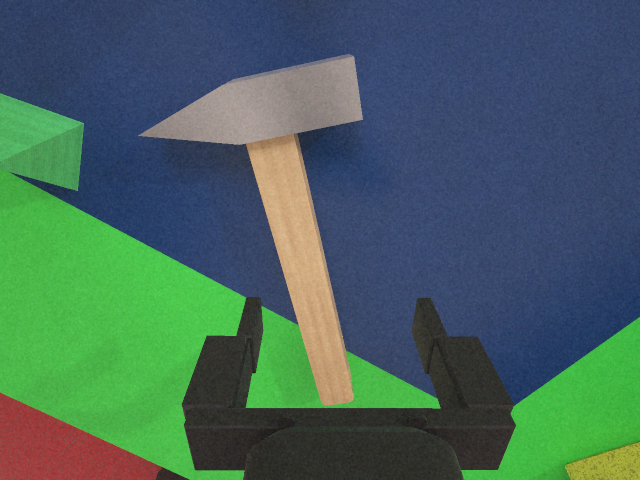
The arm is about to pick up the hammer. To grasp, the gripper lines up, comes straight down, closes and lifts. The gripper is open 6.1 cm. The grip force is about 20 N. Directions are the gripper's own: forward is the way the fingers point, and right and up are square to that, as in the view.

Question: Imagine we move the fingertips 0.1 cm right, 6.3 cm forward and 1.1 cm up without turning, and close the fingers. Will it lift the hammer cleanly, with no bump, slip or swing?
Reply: No.

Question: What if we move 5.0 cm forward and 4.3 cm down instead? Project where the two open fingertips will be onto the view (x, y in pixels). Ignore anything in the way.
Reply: [277, 317] and [384, 317]

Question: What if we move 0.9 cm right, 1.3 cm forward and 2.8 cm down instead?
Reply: [289, 343] and [419, 344]

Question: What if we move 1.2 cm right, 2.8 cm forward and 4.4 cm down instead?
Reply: [297, 345] and [414, 346]

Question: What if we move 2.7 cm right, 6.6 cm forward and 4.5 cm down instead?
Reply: [323, 302] and [422, 303]

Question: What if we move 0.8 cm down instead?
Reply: [263, 330] and [411, 330]

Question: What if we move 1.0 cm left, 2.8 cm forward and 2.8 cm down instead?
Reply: [251, 322] and [373, 322]

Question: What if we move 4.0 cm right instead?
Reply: [361, 314] and [511, 315]
